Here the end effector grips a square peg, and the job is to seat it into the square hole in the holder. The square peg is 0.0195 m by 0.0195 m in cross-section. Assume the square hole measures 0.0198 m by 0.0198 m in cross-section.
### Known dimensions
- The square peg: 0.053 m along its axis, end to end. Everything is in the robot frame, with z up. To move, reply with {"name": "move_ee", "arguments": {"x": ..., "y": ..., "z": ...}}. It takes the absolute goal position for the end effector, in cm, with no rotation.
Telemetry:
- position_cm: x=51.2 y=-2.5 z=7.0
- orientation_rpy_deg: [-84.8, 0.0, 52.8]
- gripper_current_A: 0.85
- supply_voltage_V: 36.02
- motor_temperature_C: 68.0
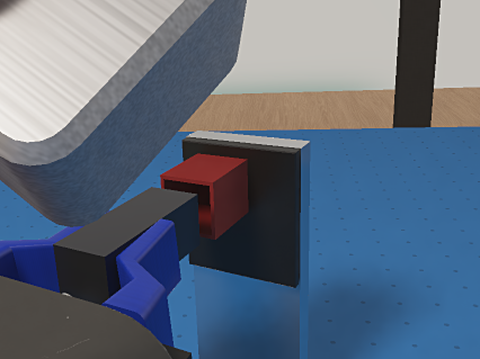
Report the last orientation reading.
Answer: [-84.8, 0.0, 52.8]
